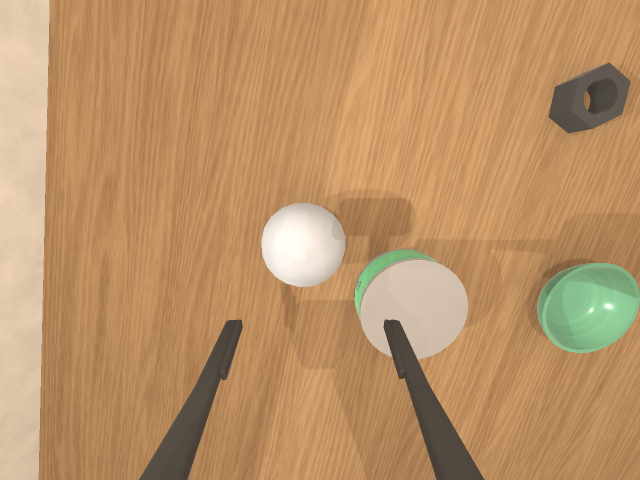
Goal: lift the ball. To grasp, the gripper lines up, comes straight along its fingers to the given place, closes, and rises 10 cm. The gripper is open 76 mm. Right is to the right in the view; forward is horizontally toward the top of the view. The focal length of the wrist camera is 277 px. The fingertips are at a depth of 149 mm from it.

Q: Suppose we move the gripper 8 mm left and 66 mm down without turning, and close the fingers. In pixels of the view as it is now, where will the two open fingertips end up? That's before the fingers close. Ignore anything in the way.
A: (253, 279) and (352, 280)

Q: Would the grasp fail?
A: Yes.
